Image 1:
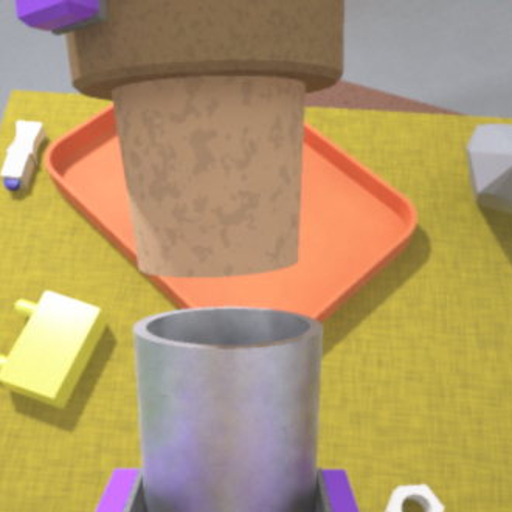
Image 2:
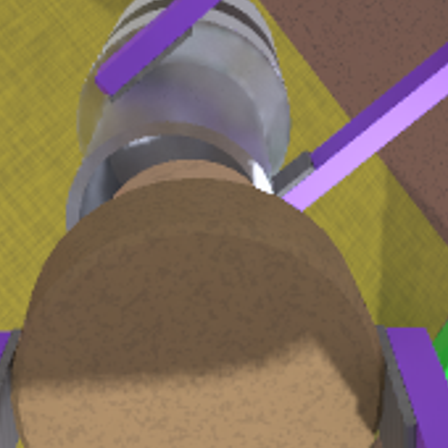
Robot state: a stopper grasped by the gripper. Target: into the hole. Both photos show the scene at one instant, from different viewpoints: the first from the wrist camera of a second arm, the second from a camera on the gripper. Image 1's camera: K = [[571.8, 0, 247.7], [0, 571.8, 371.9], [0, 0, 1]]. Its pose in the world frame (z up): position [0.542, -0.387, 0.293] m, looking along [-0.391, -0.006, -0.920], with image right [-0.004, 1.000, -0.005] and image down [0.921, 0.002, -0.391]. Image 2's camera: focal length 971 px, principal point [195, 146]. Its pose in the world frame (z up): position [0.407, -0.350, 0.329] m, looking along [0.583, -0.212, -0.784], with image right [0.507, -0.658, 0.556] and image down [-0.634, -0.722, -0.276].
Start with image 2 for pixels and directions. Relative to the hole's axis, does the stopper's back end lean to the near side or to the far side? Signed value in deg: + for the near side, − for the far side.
0
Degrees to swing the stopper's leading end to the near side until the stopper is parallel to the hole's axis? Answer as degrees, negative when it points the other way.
0
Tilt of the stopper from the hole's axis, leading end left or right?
left
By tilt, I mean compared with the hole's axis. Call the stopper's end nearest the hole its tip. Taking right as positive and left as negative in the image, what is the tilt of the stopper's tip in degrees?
-3°
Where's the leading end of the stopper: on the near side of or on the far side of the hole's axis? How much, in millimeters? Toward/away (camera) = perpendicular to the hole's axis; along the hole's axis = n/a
1.4 mm to the near side
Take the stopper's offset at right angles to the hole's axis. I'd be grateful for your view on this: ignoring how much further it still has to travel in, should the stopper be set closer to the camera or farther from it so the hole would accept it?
farther
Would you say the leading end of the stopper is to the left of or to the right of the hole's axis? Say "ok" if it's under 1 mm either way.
right
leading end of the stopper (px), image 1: [219, 262]
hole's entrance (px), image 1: [228, 324]
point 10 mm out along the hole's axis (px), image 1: [227, 271]
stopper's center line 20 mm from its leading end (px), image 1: [212, 141]
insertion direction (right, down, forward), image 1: [0.00, 0.95, 0.30]
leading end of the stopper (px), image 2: [188, 245]
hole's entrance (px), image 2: [170, 222]
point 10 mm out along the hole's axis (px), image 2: [167, 246]
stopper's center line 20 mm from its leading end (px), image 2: [193, 303]
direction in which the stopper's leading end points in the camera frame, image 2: [-0.04, -0.30, 0.95]
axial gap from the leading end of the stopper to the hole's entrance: 11.9 mm
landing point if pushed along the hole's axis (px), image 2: [190, 216]
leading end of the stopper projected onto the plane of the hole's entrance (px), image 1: [220, 328]
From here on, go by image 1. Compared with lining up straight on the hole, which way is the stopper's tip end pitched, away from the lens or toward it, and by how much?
Away from the lens, 3°
